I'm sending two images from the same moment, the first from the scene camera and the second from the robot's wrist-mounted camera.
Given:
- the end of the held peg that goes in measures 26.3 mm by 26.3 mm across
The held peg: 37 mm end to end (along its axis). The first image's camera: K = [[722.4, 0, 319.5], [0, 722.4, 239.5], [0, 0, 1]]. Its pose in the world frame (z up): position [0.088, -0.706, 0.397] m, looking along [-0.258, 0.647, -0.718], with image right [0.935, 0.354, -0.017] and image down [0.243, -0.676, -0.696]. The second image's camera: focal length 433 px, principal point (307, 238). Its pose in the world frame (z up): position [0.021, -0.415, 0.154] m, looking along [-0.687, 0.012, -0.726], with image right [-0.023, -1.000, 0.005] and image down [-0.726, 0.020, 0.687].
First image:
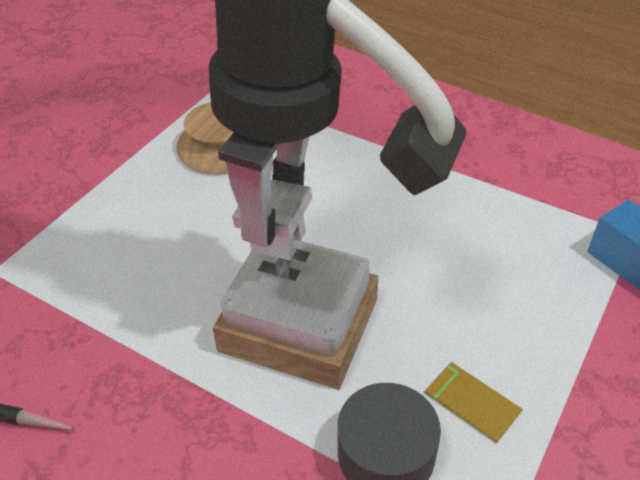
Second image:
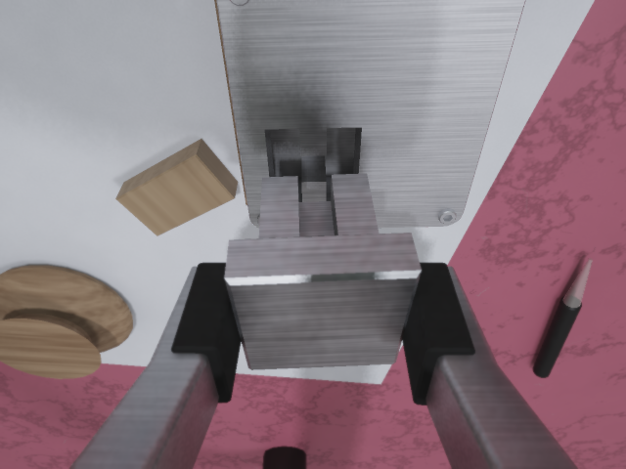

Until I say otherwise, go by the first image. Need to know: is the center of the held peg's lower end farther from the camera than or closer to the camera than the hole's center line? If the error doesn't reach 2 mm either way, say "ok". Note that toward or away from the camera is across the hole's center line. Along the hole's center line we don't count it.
ok

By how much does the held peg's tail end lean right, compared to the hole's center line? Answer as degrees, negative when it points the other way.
-4

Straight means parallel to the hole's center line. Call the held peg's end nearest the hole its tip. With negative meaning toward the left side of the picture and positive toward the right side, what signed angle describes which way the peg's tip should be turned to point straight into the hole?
-4°

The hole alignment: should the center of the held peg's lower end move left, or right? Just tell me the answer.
right
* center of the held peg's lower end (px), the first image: (279, 241)
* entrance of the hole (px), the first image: (284, 261)
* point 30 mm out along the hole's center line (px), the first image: (281, 229)
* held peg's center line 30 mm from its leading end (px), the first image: (273, 207)
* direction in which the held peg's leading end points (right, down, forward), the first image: [0.09, 0.69, 0.72]
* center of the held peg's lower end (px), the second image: (315, 213)
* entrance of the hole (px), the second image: (313, 169)
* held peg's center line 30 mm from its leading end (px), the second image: (321, 305)
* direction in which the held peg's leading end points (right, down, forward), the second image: [-0.03, -0.74, 0.68]
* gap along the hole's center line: 17.9 mm
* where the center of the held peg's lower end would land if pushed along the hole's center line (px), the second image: (313, 175)
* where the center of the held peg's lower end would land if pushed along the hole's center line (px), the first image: (281, 260)
